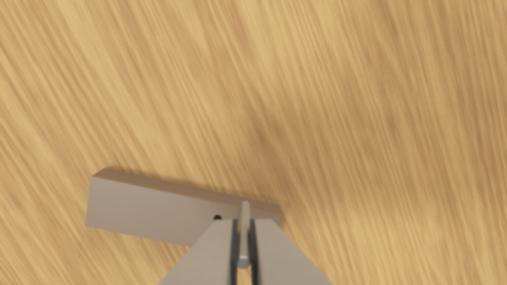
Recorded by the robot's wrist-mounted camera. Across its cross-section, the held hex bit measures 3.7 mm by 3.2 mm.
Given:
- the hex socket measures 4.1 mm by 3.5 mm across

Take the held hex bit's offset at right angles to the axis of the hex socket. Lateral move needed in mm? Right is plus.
-10 mm

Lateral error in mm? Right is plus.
10 mm

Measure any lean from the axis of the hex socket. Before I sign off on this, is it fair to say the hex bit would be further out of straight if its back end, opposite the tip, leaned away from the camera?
No

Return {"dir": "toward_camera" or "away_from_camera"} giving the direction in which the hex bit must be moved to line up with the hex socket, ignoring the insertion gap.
{"dir": "away_from_camera"}

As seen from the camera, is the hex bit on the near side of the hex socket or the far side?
near
